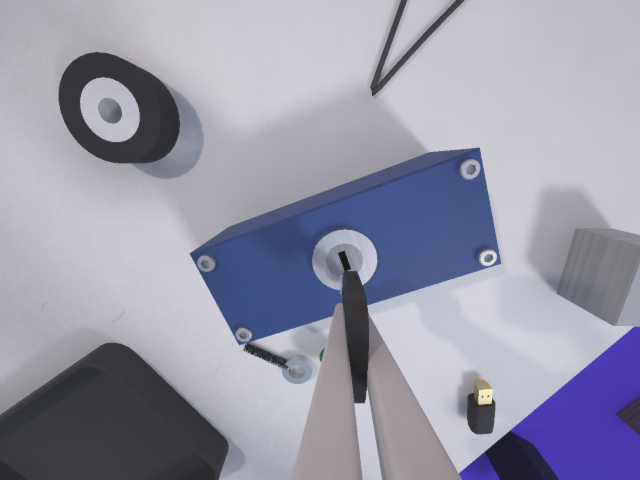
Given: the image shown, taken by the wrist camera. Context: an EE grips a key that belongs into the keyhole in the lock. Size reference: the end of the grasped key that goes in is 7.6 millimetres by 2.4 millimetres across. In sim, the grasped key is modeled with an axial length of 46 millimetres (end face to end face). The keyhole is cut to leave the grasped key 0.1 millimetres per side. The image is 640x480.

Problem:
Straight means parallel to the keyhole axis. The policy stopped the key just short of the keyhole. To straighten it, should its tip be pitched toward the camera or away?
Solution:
Its tip should be pitched toward the camera.

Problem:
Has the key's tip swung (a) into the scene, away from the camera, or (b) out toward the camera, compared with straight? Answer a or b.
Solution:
a

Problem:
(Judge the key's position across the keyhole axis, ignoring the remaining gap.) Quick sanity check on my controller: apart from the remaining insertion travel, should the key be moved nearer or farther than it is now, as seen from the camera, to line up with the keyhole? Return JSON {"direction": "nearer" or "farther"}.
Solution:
{"direction": "nearer"}

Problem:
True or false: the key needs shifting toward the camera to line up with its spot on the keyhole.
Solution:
True

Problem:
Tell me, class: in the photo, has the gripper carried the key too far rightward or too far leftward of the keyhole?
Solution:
It has carried it too far leftward.

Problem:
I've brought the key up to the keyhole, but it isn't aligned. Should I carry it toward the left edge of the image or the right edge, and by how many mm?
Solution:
The right edge, 1.9 mm

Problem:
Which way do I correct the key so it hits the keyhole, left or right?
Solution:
right

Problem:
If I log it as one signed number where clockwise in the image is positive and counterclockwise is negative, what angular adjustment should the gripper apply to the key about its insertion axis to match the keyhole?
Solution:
-20°

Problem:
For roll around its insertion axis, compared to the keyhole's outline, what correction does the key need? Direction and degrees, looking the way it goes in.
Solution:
Counterclockwise 20°
